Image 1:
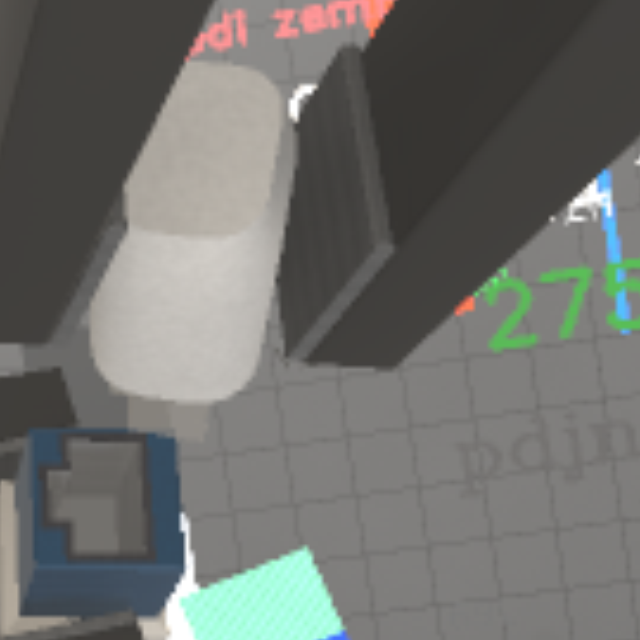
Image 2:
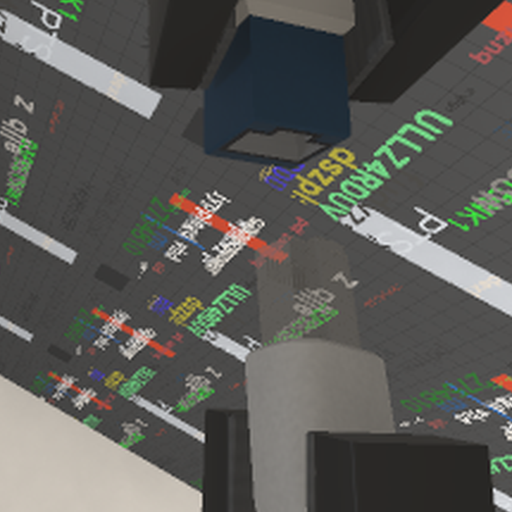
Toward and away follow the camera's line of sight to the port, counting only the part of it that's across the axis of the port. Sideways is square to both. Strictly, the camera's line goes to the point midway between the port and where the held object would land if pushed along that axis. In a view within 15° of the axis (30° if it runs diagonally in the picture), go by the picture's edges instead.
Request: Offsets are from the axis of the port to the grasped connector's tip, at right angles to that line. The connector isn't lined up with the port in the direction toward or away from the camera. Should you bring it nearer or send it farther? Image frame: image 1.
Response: Nearer
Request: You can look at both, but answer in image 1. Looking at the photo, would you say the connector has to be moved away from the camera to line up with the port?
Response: No
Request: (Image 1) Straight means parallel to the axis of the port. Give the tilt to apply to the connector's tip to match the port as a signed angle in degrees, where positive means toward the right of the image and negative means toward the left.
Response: -7°
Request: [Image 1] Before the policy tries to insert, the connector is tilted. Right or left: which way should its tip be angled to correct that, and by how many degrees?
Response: Left, 7 degrees
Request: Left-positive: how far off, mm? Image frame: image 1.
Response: -2 mm
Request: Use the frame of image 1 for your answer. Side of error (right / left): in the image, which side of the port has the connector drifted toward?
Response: Right
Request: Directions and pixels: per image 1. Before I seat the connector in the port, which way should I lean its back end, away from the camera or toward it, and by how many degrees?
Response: Away from the camera, by 6 degrees.
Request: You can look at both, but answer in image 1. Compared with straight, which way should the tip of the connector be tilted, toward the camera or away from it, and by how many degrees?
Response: Toward the camera, 6°
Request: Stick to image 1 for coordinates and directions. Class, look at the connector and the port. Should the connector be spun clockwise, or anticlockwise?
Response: anticlockwise
